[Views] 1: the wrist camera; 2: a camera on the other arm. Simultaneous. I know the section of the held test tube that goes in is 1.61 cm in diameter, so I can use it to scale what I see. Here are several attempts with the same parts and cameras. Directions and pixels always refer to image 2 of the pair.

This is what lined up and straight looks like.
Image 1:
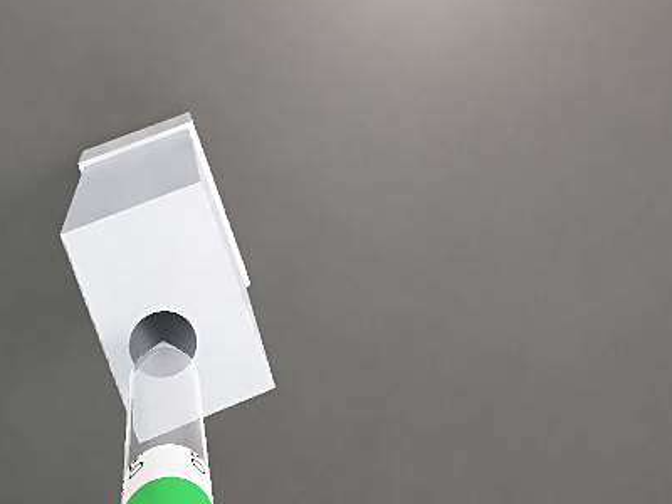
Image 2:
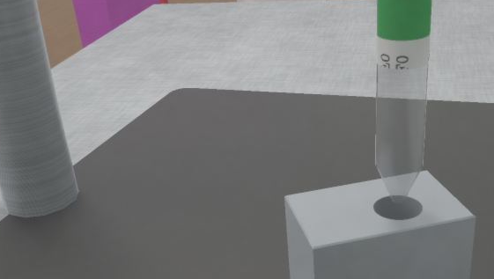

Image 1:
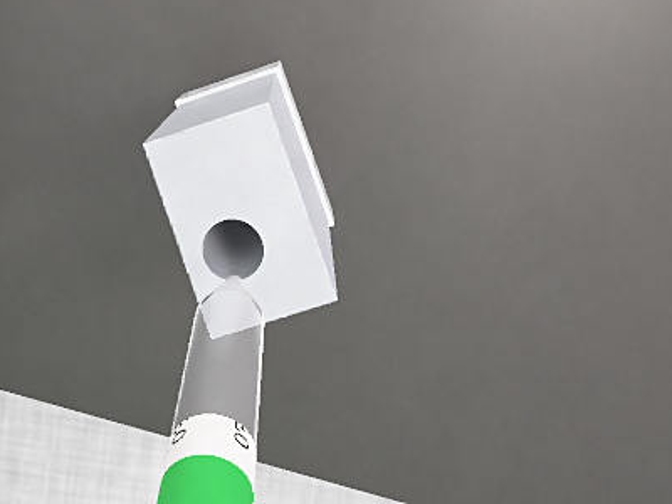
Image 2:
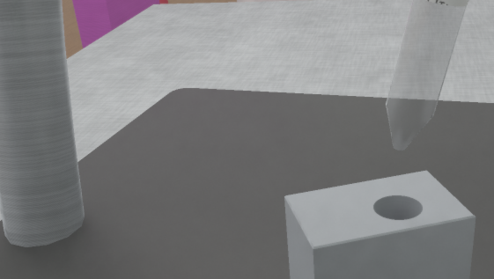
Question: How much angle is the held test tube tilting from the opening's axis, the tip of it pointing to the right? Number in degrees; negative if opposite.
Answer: -13
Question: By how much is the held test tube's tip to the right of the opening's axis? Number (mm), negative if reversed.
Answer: 0
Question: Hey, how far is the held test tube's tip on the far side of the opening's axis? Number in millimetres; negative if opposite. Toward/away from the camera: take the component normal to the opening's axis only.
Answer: 2
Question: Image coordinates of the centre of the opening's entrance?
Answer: (397, 207)
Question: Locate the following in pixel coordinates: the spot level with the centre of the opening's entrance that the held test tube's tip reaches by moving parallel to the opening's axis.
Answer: (397, 203)
